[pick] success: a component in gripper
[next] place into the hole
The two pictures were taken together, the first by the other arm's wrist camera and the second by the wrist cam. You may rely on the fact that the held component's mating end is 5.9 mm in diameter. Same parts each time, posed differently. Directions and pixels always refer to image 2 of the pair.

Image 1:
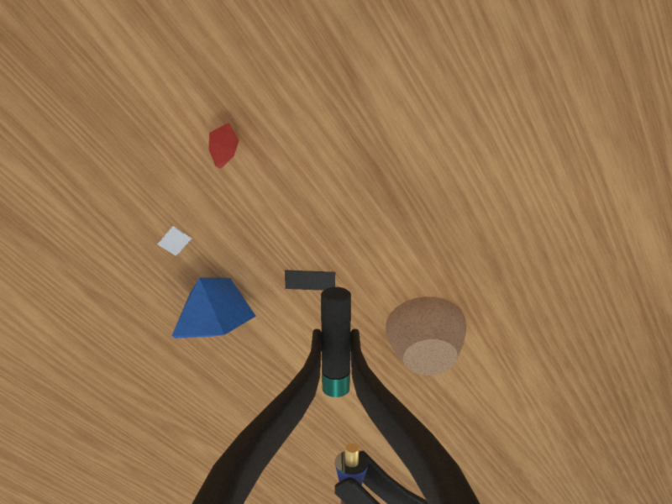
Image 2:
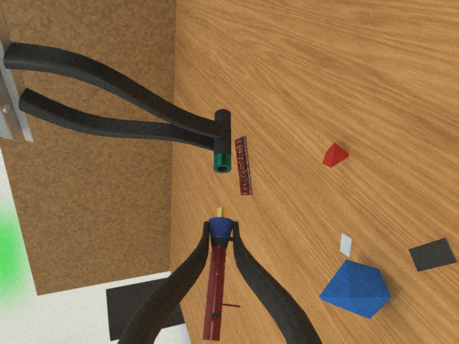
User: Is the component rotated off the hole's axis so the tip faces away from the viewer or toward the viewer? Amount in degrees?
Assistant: 0°
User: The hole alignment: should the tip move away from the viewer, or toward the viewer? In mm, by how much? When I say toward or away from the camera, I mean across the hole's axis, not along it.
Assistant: away, 7.0 mm
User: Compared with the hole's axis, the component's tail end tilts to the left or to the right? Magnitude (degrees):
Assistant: left, 4°
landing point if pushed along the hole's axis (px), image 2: [222, 163]

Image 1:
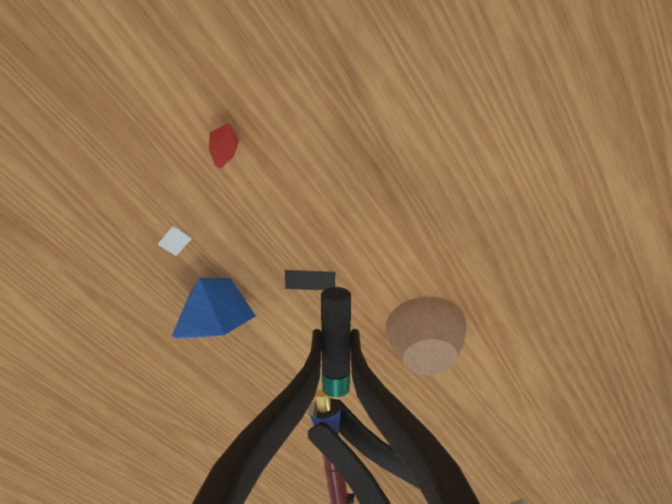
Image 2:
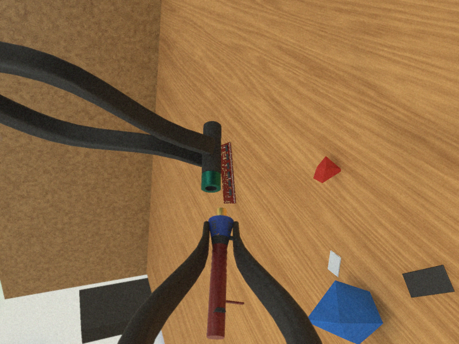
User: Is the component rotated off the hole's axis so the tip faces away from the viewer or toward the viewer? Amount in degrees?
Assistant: away, 9°
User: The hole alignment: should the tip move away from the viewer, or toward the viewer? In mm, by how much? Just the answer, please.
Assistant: toward, 8.3 mm
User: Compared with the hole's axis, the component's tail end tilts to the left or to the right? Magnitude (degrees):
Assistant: left, 2°
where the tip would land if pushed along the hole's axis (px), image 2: [221, 194]

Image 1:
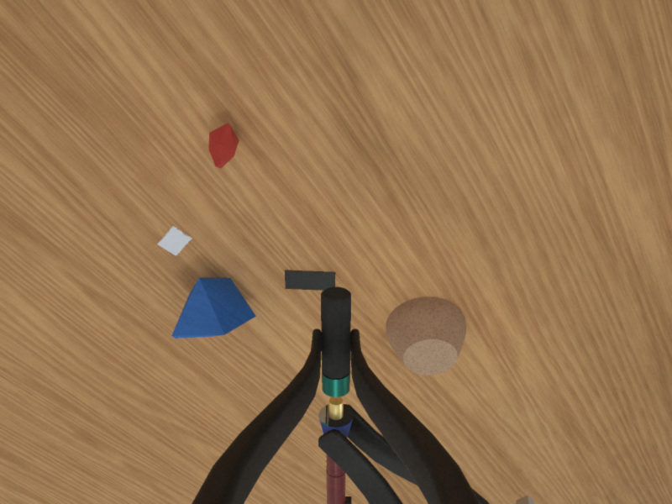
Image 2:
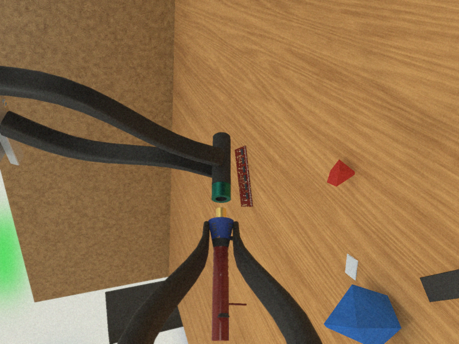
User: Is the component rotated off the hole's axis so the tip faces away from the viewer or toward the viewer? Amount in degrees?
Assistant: 0°
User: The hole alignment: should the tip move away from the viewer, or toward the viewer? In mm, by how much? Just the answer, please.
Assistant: 0.0 mm
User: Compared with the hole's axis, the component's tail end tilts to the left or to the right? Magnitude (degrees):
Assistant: 0°
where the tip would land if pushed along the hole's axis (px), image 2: [221, 199]

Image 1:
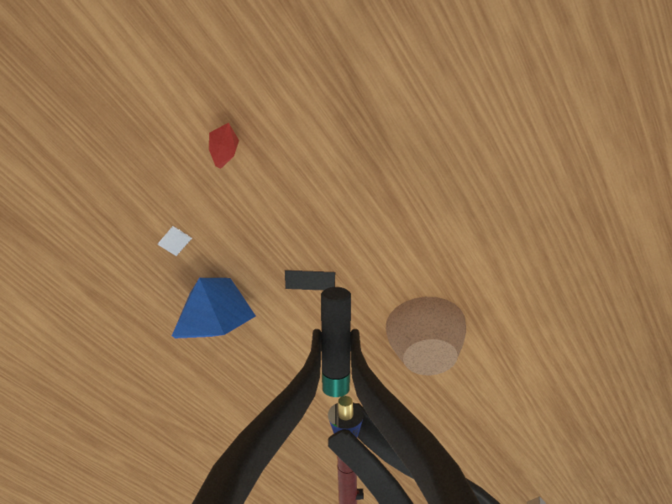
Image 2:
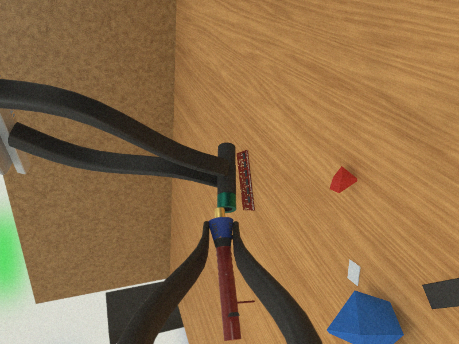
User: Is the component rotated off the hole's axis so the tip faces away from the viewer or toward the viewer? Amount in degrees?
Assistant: 0°
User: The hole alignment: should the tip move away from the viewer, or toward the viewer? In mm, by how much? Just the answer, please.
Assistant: away, 5.0 mm
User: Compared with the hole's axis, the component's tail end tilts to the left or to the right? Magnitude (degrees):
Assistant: right, 6°
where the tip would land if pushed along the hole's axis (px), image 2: [219, 206]
